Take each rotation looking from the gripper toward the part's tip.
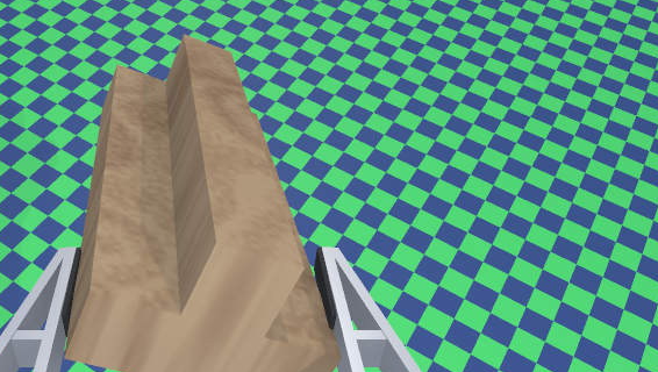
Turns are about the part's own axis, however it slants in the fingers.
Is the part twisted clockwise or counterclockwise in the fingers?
Clockwise
